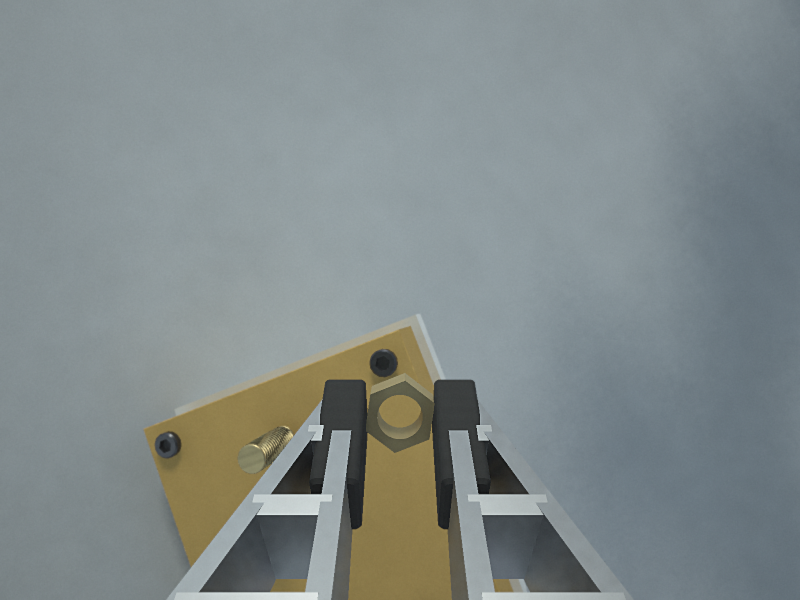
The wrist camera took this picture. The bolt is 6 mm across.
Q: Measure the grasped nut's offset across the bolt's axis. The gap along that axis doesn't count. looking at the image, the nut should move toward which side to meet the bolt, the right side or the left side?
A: the left side
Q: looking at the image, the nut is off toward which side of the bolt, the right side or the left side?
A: the right side
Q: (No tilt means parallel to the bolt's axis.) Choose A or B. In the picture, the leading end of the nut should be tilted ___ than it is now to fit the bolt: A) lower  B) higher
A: A
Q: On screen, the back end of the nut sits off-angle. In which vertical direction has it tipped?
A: Down
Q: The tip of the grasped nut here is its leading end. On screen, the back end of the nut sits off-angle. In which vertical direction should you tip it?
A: Up
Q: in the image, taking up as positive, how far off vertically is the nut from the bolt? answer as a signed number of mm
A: +13.9 mm
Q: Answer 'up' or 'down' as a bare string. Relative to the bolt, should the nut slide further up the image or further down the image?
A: down
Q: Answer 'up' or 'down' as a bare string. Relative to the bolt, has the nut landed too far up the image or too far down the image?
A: up
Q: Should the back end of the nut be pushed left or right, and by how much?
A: Left, 10°
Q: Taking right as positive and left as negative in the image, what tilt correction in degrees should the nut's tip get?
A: 10°
